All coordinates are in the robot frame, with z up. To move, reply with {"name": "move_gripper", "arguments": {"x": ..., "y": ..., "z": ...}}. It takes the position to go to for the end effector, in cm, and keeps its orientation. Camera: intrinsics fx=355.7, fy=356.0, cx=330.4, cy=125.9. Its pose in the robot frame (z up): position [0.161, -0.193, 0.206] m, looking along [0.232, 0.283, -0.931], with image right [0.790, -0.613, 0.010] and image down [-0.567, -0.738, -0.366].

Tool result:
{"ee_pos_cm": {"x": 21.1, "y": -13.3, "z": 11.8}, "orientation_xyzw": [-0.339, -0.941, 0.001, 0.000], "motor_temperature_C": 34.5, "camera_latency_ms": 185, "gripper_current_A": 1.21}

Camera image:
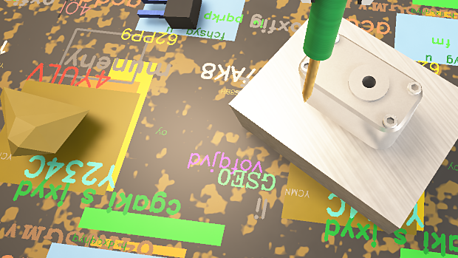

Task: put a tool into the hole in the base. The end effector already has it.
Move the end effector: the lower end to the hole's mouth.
{"name": "move_gripper", "arguments": {"x": 24.1, "y": -14.1, "z": 11.4}}
